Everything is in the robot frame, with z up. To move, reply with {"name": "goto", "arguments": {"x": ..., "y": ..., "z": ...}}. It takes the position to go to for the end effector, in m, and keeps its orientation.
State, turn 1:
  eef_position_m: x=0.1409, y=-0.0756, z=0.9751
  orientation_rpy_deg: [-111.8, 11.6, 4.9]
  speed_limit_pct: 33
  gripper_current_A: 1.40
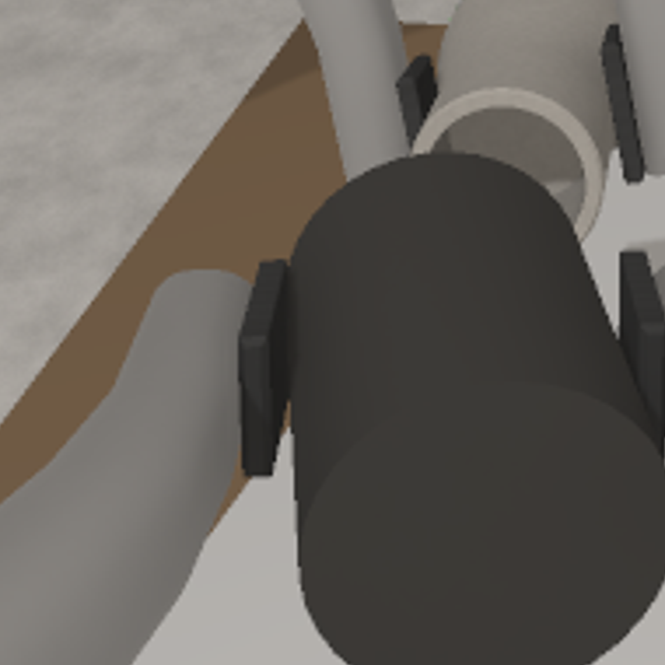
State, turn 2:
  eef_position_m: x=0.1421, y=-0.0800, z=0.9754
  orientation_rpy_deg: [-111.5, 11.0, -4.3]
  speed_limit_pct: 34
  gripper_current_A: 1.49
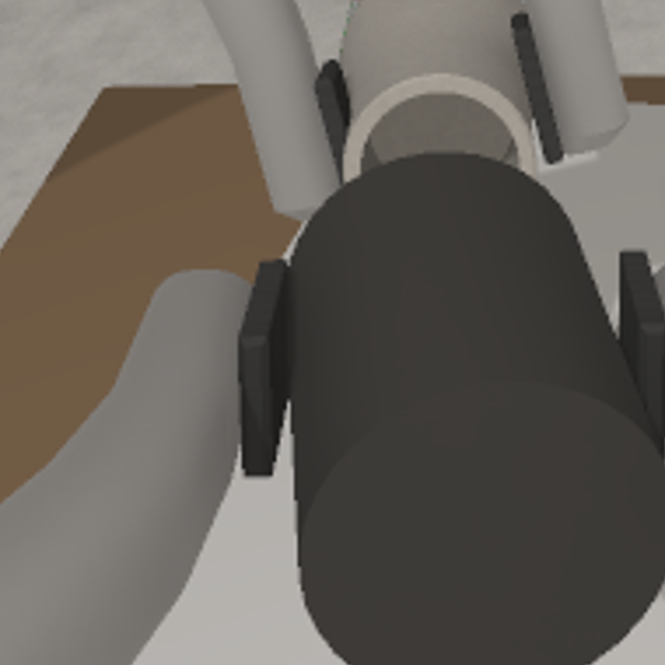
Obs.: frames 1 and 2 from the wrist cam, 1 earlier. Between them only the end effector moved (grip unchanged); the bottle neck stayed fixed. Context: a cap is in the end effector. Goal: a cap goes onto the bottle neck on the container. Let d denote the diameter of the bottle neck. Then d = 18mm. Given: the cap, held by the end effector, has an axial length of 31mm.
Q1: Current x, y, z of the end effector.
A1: x=0.1421, y=-0.0800, z=0.9754
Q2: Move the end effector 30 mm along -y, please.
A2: {"name": "goto", "arguments": {"x": 0.1421, "y": -0.1100, "z": 0.9754}}
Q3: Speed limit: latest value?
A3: 34%
